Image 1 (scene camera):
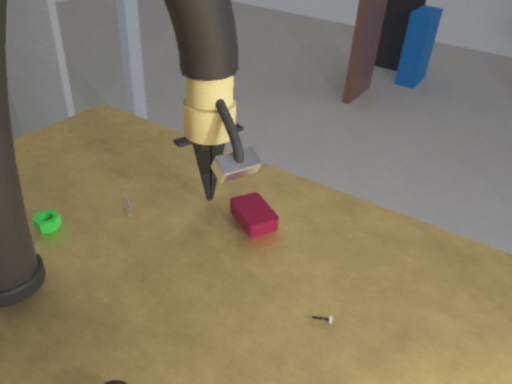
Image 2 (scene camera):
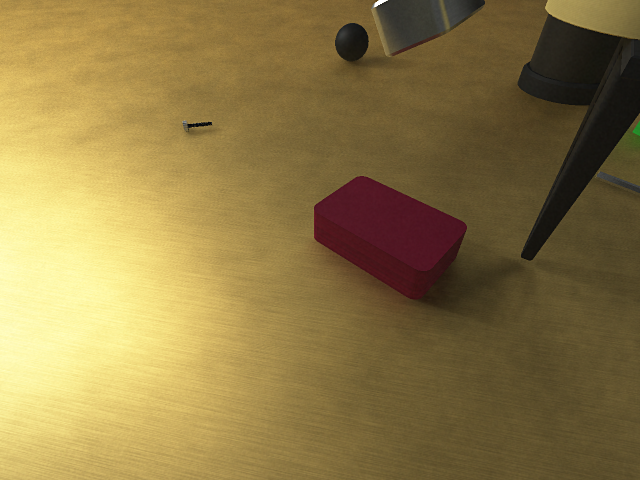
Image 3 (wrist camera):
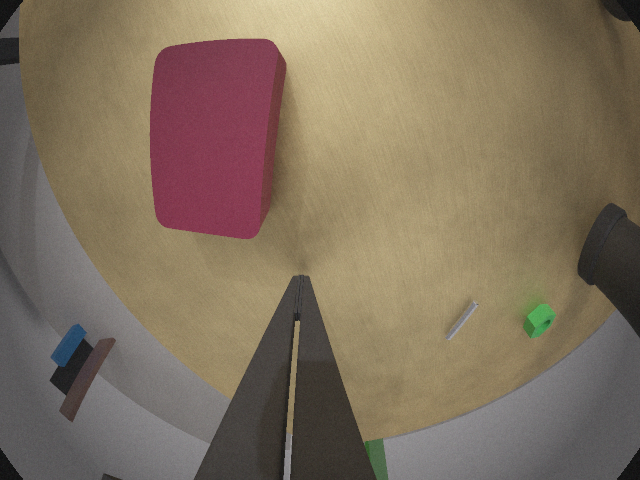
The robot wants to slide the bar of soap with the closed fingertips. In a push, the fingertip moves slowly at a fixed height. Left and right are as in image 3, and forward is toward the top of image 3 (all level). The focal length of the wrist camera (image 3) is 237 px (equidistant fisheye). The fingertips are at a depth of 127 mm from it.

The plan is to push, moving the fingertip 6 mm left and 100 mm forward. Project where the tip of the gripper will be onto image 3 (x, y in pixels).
(278, 73)

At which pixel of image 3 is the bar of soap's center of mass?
(213, 138)

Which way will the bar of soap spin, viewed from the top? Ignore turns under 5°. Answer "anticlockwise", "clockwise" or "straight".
anticlockwise

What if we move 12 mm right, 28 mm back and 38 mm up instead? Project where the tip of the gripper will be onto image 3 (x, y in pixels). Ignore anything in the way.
(323, 366)

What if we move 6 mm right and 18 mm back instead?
(313, 301)
